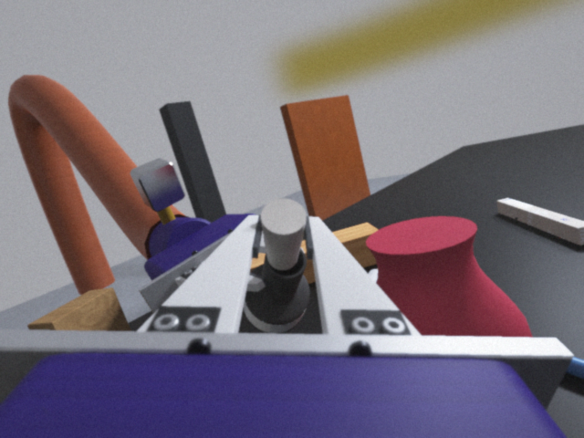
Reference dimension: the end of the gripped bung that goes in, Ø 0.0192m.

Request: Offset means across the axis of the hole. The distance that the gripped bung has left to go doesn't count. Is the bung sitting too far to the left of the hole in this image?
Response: Yes

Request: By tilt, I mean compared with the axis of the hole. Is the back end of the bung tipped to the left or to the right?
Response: left

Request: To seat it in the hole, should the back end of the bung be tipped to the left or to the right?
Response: right

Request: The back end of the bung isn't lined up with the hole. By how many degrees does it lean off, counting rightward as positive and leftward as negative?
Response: -6.5°
